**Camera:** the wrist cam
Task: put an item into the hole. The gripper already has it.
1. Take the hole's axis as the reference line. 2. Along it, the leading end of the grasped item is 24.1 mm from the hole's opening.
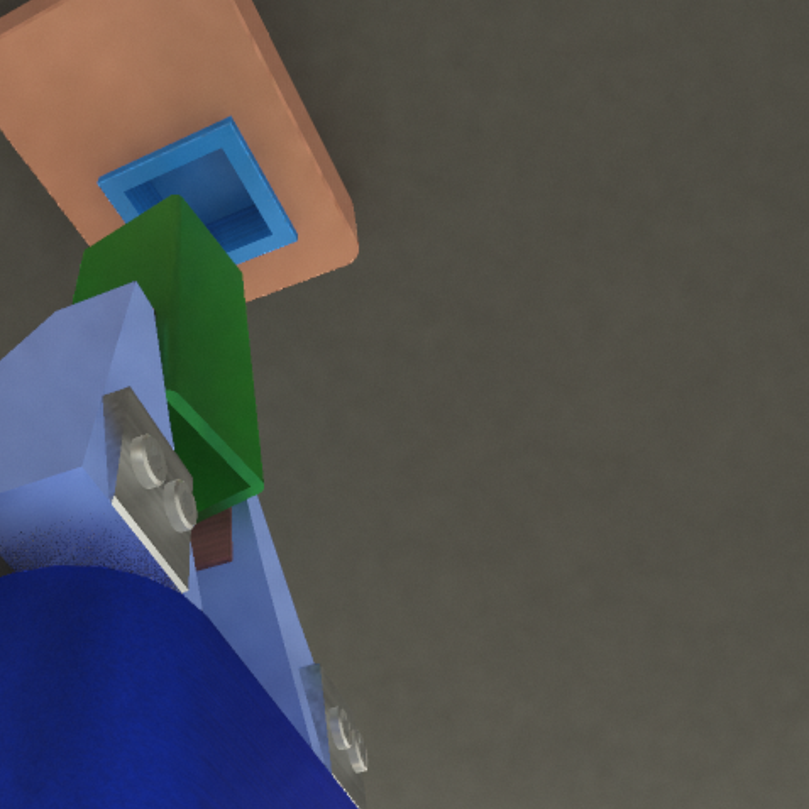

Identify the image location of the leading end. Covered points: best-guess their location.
[163, 265]

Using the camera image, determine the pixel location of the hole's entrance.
[199, 213]

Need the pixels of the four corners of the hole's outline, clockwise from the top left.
[123, 191], [221, 147], [272, 234], [179, 271]

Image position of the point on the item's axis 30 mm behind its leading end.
[160, 337]

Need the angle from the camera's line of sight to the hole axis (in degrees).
34°

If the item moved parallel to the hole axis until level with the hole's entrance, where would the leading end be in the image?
[173, 212]

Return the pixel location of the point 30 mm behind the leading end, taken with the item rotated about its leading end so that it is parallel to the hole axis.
[148, 347]

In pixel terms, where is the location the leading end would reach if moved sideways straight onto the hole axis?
[191, 266]

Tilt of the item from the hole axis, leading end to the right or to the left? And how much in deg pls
Left, 4°

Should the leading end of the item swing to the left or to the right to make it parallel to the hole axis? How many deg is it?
Right, 4°

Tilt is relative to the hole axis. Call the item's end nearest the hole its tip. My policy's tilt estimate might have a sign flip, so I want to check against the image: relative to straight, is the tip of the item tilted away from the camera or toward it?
The tip is tilted away from the camera.

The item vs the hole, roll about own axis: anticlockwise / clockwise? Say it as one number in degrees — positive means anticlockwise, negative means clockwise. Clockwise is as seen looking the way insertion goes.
6

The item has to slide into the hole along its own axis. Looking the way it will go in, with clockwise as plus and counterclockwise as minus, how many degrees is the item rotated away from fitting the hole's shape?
-6°

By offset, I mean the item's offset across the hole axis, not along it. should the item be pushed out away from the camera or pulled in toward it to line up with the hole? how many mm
pulled in toward the camera, 1.2 mm

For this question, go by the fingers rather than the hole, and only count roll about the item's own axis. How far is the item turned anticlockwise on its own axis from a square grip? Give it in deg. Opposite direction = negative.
10

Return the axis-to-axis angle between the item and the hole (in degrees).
7°
